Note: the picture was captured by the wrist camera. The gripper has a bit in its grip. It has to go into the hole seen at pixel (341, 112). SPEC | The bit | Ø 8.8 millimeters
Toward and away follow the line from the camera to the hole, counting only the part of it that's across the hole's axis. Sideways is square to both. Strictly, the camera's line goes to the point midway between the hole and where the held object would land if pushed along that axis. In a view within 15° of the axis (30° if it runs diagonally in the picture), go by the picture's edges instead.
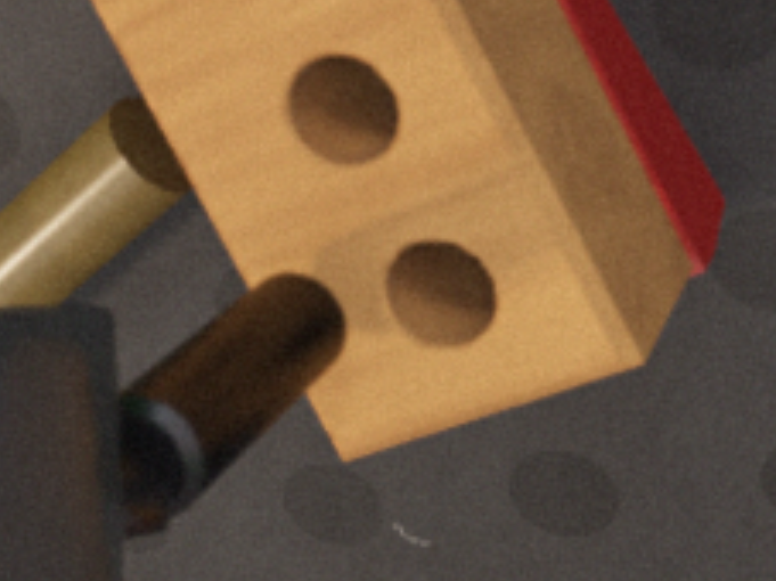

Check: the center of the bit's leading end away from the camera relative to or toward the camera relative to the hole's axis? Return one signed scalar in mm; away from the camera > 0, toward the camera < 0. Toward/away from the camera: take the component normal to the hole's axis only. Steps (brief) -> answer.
Leading end at [297, 322], hole at [341, 112]
Gap along the axis ≈ 3.1 mm
Pushed straight in, it lands at [311, 306]
Its miss has a component of 161.2 px away from the camera
Scale that way ≈ 10.94 px/mm
Offset = 161.2 / 10.94 = 14.7 mm
Answer: +14.7

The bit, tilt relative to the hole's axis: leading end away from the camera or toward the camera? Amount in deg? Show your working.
If it were straight, the bit would be seen about 33° from end-on
It's seen about 26° from end-on
Its back end leans 33 - 26 = 7° toward the camera, so its leading end points away from the camera
Answer: Away, 7 degrees
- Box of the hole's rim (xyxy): [286, 55, 397, 167]
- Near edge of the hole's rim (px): [377, 73]
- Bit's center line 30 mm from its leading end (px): [149, 452]
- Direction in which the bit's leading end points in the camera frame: [0.40, -0.23, 0.89]
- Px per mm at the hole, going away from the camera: 11.5
